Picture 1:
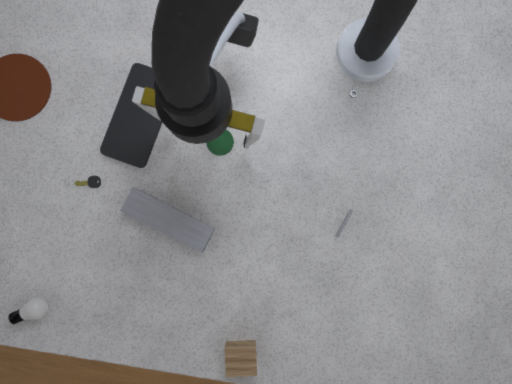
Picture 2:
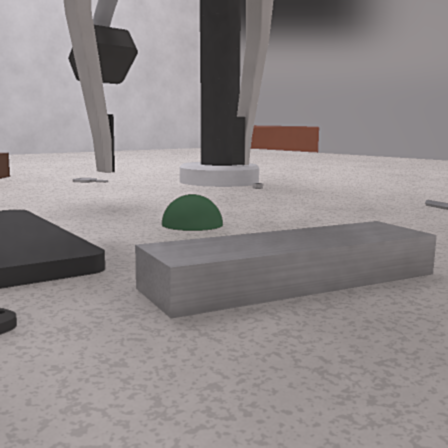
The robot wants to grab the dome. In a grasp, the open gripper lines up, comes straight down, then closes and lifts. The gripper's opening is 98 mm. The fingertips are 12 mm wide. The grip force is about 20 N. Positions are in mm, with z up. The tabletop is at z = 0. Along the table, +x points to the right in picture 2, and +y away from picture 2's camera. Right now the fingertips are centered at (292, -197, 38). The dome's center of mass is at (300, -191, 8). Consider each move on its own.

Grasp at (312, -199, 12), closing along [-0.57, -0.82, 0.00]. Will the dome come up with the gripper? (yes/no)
no

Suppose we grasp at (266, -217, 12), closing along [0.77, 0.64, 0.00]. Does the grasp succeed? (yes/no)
no

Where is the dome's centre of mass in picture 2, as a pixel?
(192, 213)

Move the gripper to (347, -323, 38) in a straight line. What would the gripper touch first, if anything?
Nothing
